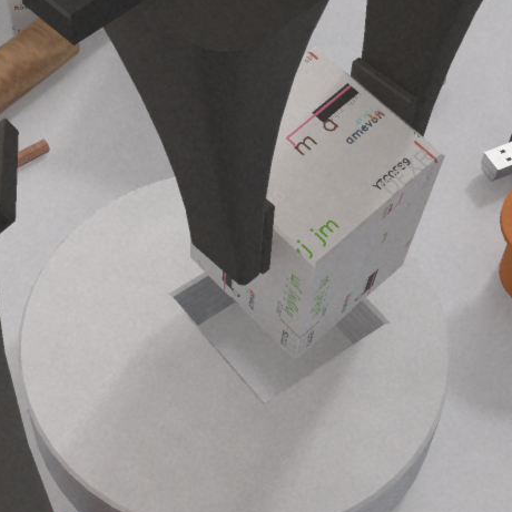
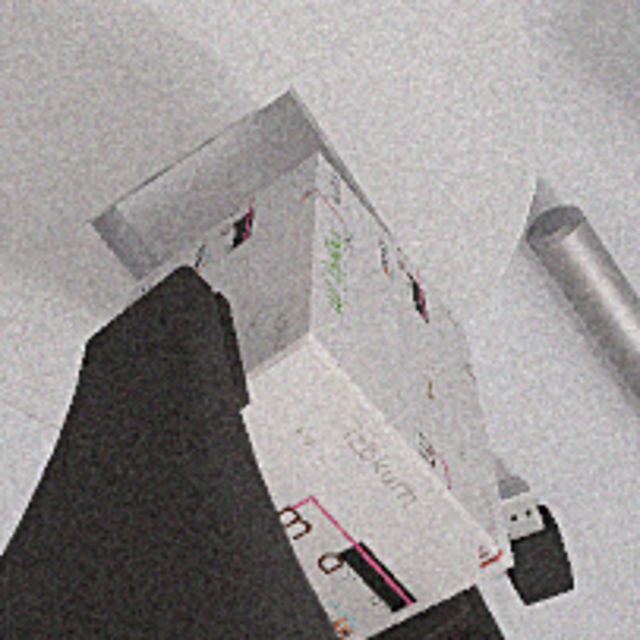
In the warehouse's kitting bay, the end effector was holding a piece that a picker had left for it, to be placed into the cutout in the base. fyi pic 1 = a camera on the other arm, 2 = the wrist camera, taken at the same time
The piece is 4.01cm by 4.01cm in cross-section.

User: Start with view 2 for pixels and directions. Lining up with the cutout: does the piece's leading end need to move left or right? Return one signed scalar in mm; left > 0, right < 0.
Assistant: +4.5
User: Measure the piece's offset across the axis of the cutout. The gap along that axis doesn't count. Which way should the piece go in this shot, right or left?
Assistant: It should go left.
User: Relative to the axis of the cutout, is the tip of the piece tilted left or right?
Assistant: right
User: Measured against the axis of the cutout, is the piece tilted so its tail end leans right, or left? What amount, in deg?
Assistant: 10.2° left
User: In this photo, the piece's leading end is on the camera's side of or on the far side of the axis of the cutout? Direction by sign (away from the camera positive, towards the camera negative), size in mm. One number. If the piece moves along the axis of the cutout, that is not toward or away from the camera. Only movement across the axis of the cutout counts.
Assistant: +6.2
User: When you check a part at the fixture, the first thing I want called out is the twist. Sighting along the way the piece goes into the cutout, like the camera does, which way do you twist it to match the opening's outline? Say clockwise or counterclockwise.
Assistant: clockwise
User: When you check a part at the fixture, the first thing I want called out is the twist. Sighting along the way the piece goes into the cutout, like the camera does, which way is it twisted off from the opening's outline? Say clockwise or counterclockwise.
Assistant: counterclockwise
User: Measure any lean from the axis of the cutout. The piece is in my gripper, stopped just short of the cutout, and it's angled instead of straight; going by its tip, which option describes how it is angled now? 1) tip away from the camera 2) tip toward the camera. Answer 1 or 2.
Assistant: 1
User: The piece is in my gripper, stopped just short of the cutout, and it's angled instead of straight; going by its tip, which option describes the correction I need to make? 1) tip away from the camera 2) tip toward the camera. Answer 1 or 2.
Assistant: 2
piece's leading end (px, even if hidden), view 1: [295, 262]
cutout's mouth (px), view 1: [277, 308]
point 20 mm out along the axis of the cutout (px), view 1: [281, 267]
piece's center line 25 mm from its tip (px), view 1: [302, 221]
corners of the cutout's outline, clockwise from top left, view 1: [172, 295], [289, 224], [385, 322], [264, 401]
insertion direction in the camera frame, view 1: [0.06, 0.56, 0.83]
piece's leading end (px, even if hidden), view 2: [296, 304]
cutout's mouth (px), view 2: [252, 248]
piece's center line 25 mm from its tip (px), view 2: [290, 381]
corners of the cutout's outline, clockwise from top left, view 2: [89, 225], [289, 92], [408, 271], [219, 386]
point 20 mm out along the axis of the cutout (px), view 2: [267, 300]
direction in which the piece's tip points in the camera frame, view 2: [0.12, -0.45, 0.88]
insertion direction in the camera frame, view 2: [-0.06, -0.46, 0.89]
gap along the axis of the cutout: 13.3 mm
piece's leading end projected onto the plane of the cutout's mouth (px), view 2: [285, 270]
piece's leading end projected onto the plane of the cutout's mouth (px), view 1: [292, 289]
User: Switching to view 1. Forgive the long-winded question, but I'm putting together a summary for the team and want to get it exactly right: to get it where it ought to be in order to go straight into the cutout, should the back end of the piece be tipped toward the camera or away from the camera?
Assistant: Away
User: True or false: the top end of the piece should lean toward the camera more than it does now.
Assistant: False
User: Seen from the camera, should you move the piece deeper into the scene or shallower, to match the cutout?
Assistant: Shallower
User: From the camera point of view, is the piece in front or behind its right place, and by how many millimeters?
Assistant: Behind, 6.8 mm
